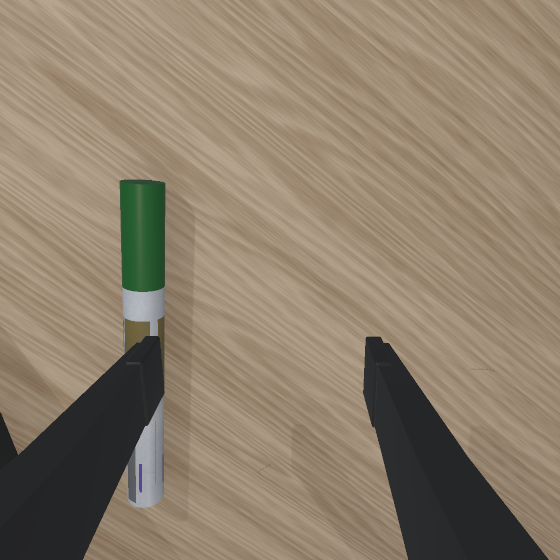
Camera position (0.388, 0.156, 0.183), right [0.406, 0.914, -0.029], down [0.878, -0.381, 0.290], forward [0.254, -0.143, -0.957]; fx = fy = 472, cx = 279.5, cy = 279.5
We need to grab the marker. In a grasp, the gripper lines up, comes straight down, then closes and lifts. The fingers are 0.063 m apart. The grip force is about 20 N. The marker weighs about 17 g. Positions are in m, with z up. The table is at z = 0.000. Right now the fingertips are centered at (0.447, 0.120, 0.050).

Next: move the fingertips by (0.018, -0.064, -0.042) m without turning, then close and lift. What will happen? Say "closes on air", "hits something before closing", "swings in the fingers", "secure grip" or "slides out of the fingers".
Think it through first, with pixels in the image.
Open fingertips: (77, 406) and (223, 407)
Their height above the table: 0.008 m
Way in: clear.
The fingers overlap it by 0.008 m from their tips.
Width at the pads: 0.016 m
Once gripped, the pads press on it about 5° from head-on.
Weight: about 17 g
Center of mass: (144, 353), 0.025 m horizontally from the middle of where it's gripped
The pads can hold that.
Answer: secure grip

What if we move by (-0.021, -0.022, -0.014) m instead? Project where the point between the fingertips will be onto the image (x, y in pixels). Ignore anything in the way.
(179, 316)
